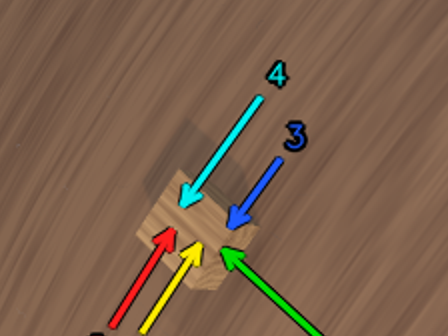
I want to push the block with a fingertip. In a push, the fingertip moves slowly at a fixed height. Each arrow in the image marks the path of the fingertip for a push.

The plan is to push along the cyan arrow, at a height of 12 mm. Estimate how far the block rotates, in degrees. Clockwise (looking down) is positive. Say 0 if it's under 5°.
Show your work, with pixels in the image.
The push goes from [259, 98] to [183, 203].
In the image, it goes mostly down.
The center of mass is at [197, 230]. Projected to the push's height, it's at [192, 229].
The push's line passes left of the center of mass.
Pushing down, left of the center of mass, turns it counterclockwise.
Answer: -38
